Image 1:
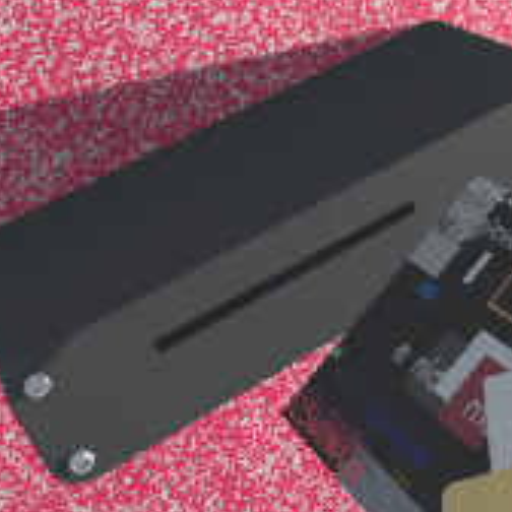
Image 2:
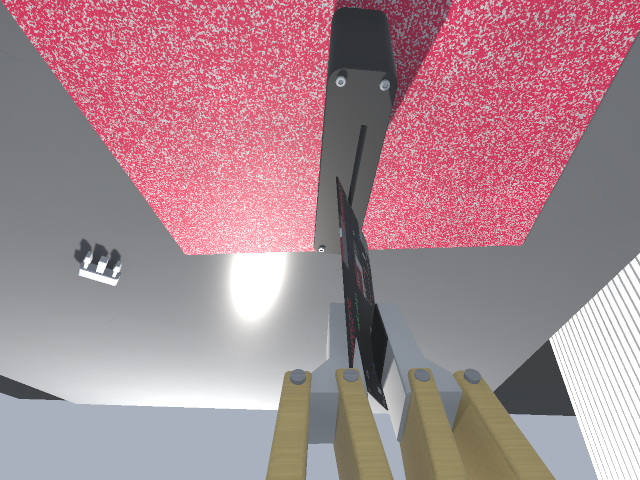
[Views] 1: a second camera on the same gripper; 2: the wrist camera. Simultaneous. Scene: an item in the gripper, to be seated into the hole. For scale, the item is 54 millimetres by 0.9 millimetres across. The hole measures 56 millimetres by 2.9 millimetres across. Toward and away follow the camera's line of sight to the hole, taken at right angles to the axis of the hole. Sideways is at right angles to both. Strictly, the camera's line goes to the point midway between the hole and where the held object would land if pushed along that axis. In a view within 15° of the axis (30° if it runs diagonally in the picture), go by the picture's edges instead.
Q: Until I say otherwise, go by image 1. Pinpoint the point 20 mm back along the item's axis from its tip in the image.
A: x=435, y=332
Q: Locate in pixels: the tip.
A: x=381, y=292
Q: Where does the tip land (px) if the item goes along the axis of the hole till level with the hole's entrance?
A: x=332, y=251
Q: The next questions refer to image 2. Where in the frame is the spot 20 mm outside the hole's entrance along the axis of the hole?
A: x=356, y=199
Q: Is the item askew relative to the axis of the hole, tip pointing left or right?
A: Left
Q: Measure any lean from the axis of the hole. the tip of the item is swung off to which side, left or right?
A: left
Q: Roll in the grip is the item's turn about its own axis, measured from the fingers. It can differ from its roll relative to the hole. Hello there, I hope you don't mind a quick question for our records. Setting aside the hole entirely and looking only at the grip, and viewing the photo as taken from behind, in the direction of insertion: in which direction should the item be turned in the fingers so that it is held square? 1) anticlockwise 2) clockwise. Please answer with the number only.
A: 2
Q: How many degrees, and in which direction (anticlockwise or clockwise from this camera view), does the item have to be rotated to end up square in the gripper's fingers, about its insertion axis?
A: 24°, clockwise
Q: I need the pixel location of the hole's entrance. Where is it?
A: x=355, y=171
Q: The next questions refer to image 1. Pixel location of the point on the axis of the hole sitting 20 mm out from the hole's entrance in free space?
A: x=336, y=315
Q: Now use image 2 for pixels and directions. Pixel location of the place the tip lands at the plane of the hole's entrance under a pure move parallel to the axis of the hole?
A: x=353, y=184
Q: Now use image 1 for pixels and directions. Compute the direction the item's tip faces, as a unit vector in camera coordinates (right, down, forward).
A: [-0.50, -0.23, 0.84]
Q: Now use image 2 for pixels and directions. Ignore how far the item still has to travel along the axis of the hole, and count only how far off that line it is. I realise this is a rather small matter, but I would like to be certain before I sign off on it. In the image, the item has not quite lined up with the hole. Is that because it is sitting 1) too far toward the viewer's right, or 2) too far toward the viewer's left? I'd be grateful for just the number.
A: 2
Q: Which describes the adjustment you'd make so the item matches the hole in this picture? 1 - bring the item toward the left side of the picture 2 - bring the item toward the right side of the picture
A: 2
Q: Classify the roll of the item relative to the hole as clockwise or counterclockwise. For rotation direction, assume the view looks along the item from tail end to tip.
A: Counterclockwise
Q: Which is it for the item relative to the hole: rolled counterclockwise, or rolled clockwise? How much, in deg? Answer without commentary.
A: 24 degrees counterclockwise
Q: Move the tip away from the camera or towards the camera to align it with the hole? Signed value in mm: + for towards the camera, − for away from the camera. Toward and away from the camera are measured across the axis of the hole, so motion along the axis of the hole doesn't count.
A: +8.8
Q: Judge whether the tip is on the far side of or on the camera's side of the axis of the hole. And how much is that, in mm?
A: 8.8 mm to the far side
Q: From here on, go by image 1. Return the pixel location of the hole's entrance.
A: x=291, y=273
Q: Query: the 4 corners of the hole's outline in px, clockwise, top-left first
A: x=152, y=341, x=412, y=199, x=416, y=211, x=158, y=354
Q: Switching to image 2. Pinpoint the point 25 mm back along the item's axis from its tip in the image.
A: x=357, y=254
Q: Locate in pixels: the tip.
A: x=353, y=213
